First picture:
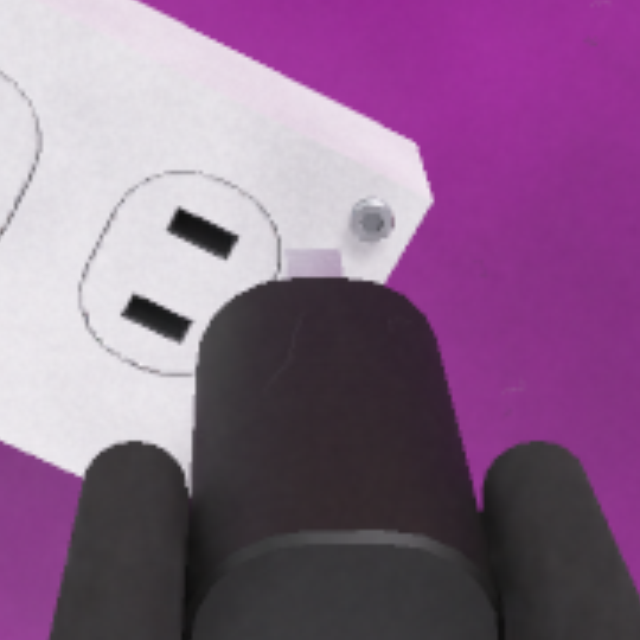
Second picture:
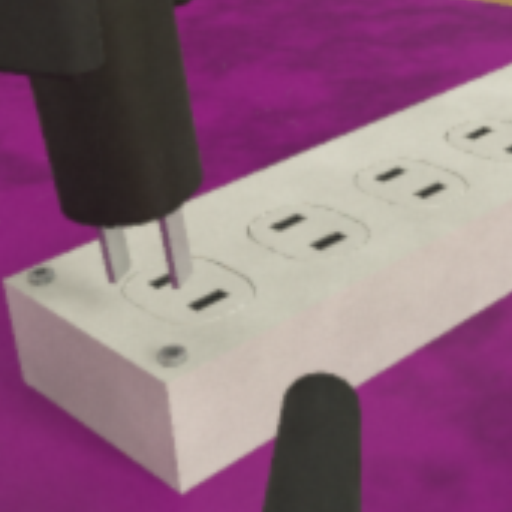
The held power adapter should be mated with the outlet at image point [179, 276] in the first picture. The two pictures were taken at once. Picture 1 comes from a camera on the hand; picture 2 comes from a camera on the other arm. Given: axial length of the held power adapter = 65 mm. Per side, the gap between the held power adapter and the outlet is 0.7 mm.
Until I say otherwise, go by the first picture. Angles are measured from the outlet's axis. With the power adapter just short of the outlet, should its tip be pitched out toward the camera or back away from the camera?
Back away from the camera

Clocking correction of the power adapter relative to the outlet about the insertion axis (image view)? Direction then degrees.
CW 27 deg

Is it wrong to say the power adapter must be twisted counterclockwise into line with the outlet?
Yes

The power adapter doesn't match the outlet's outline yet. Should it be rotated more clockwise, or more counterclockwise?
It should be rotated more clockwise.

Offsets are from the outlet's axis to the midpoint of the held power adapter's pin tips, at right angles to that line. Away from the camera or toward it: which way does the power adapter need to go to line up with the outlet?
away

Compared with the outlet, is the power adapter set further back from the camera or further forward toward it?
Further forward

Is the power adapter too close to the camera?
Yes.

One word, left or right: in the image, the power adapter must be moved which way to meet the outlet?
left
